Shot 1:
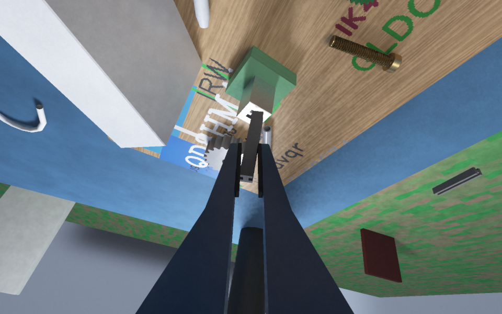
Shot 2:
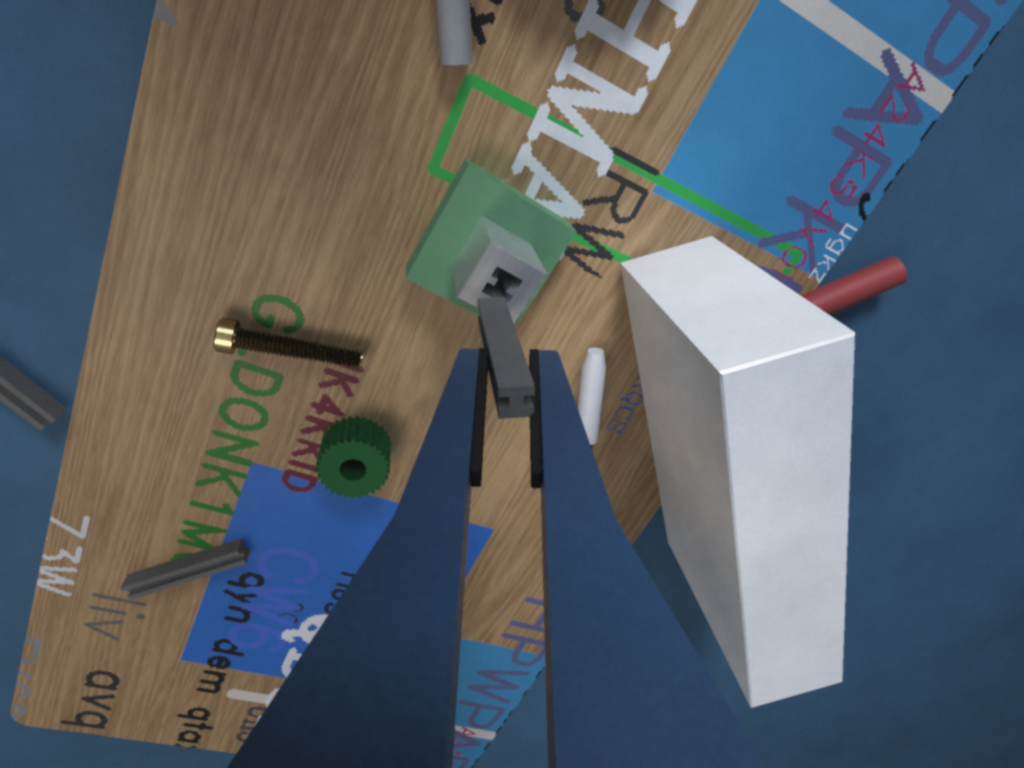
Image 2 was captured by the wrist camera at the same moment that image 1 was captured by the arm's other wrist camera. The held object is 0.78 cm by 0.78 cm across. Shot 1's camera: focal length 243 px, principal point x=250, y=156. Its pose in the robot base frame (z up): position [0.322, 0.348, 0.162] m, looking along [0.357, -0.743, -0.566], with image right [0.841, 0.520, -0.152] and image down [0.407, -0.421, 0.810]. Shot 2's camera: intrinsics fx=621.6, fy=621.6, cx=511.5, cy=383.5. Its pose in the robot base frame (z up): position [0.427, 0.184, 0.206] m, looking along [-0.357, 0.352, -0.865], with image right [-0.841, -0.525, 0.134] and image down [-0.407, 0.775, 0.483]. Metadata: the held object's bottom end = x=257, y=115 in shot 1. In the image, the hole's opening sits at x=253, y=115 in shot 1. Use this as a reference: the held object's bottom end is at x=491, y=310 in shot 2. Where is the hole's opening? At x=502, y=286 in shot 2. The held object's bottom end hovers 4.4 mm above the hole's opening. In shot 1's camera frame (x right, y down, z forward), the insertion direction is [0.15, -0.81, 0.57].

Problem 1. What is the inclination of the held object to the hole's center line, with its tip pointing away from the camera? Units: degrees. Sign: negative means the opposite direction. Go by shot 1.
0
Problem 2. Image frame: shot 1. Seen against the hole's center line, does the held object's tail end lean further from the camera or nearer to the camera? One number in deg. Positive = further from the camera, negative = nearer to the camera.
0
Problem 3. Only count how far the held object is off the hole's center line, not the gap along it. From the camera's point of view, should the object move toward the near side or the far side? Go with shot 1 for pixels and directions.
Toward the far side.
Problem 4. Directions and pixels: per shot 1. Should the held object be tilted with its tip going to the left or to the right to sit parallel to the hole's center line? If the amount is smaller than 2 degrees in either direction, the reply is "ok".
ok
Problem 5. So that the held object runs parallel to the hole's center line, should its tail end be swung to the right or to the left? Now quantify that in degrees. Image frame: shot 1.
0 degrees
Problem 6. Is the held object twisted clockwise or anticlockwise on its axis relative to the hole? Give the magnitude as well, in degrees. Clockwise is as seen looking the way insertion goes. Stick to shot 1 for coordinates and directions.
32 degrees anticlockwise
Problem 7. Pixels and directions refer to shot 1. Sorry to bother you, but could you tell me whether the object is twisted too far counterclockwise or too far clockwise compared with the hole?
Counterclockwise
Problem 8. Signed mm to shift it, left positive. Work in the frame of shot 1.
3 mm
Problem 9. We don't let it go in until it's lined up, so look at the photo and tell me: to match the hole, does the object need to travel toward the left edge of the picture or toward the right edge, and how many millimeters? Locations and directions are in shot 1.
Toward the left edge, 3 mm
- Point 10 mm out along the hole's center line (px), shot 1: x=251, y=125
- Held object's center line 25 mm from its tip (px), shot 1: x=252, y=142
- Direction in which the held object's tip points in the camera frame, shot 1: [0.15, -0.81, 0.57]
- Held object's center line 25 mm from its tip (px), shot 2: x=501, y=347
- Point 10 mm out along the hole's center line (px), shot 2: x=506, y=298
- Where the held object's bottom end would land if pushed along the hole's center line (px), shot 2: x=489, y=304
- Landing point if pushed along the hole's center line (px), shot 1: x=258, y=110
